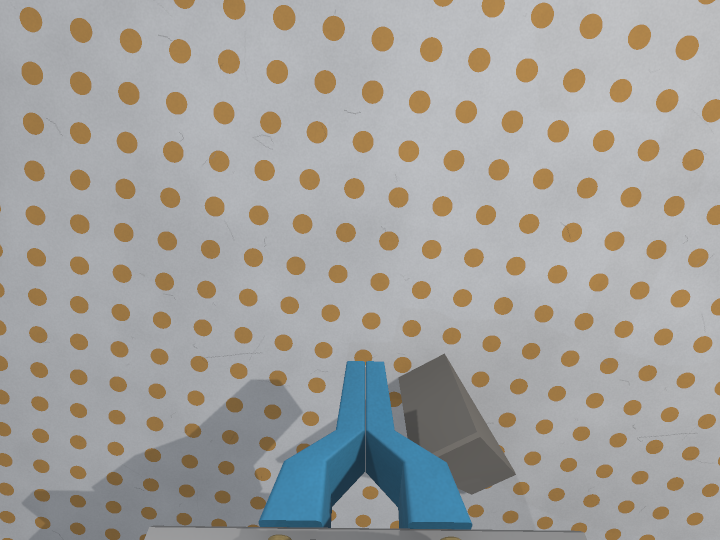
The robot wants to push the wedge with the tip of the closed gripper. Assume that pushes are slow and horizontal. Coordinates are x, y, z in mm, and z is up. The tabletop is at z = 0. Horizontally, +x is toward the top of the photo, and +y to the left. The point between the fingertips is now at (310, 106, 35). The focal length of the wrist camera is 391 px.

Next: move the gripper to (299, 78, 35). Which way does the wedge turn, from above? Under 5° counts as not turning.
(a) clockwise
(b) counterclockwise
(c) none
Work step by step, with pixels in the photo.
The push goes from (365, 384) to (445, 415).
In the photo, it goes mostly right.
The center of mass is at (456, 434). Projected to the push's height, it's at (467, 467).
The push's line passes above the center of mass.
Pushing right, above the center of mass, turns it clockwise.
Answer: a

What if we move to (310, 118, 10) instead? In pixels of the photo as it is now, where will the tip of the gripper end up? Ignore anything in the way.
(333, 350)

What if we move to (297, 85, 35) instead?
(426, 418)
